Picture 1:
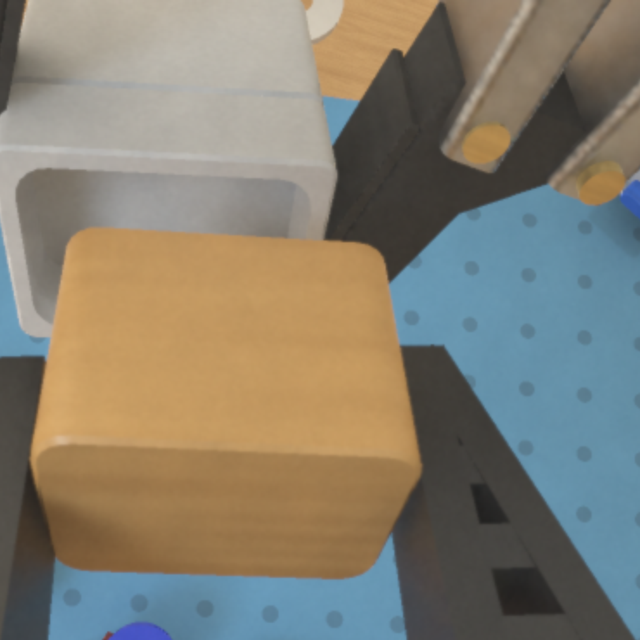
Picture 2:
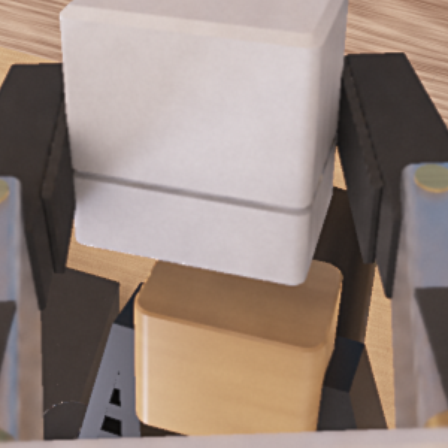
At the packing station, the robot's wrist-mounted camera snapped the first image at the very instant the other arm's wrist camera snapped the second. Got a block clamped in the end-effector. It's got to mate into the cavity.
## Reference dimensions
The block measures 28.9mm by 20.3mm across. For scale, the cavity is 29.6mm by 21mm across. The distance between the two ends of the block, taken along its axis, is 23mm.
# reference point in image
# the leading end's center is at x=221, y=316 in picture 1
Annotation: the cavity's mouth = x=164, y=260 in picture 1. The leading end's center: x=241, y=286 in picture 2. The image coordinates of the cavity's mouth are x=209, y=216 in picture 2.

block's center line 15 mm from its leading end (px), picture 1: x=221, y=438
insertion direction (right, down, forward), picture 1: [-0.03, -0.81, 0.58]
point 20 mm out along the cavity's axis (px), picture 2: x=208, y=319
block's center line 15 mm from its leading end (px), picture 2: x=236, y=358
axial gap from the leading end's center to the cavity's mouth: 10 mm
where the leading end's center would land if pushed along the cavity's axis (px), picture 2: x=243, y=230
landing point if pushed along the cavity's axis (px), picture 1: x=218, y=248
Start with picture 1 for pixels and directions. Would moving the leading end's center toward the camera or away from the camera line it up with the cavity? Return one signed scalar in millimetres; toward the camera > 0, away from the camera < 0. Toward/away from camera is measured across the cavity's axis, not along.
-2
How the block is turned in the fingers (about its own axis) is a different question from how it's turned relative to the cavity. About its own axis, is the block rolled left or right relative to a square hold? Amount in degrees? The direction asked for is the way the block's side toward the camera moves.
right, 5°
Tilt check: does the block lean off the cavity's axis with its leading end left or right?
right
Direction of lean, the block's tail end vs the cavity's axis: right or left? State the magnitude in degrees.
left, 2°
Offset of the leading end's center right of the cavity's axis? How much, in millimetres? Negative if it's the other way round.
+6
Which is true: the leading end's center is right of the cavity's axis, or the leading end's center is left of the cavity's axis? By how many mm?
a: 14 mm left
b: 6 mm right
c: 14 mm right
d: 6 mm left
b
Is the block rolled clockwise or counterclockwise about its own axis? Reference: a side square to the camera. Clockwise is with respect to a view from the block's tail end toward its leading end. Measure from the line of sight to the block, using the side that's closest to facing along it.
clockwise
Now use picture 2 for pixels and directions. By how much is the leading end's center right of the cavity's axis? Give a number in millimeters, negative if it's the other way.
+5
